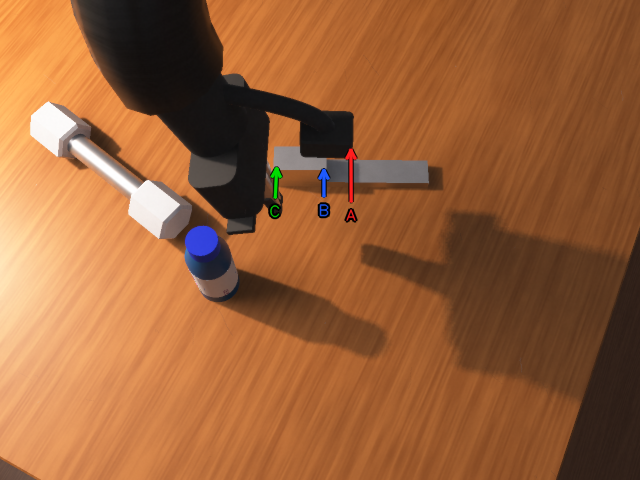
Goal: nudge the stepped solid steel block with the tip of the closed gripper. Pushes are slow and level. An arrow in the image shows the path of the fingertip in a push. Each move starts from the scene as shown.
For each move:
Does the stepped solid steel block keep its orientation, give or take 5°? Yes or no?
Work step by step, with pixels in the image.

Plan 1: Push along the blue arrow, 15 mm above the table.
Center of mass: (329, 169)
Path: (323, 196) to (323, 170)
Looking along the push, its line passes 6 mm left of the center of mass.
Pushing on the left turns it clockwise.
Answer: No

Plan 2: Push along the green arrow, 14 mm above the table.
Center of mass: (329, 169)
Path: (275, 197) to (276, 168)
Looking along the push, its line passes 56 mm left of the center of mass.
Pushing on the left turns it clockwise.
Answer: No
